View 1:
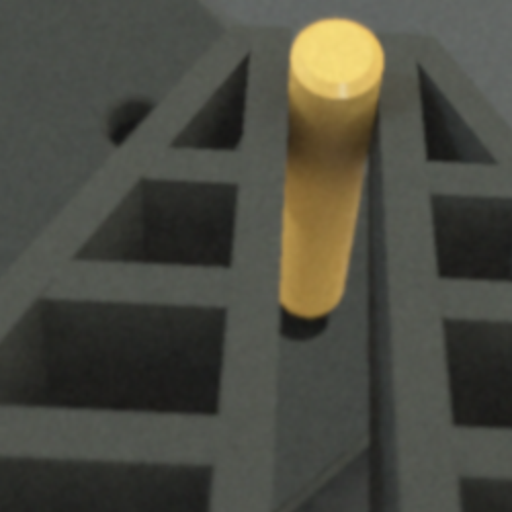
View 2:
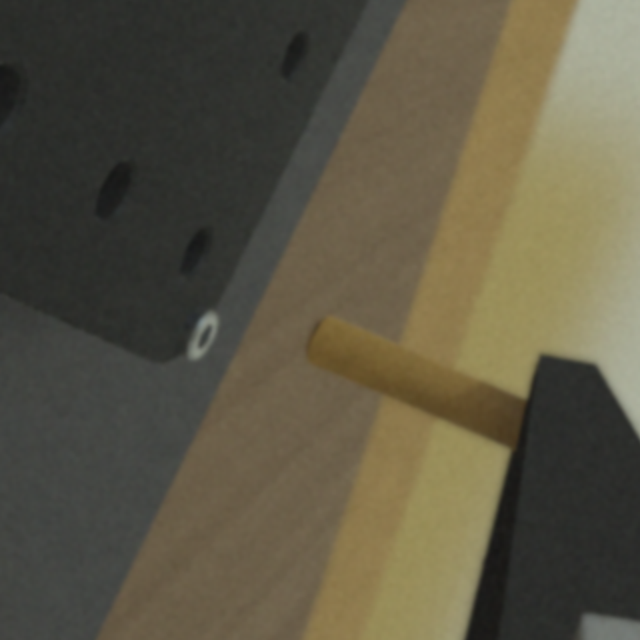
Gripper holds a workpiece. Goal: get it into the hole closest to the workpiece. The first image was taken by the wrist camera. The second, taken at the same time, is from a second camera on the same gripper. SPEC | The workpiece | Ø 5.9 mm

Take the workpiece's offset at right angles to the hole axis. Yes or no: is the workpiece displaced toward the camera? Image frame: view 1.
Yes
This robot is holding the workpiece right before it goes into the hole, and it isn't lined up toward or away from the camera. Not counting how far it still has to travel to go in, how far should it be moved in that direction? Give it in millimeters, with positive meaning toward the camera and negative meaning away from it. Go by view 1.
-5 mm
